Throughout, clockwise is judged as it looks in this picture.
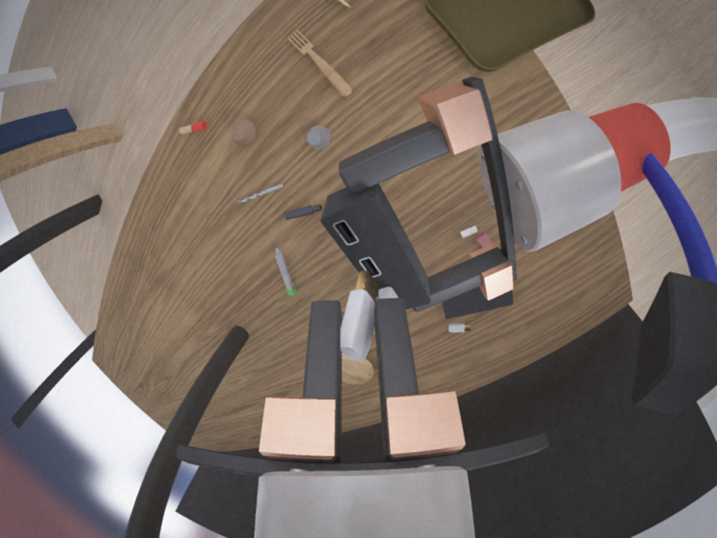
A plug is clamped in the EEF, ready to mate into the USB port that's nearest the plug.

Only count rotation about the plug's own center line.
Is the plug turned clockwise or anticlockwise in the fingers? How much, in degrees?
Anticlockwise, 27°
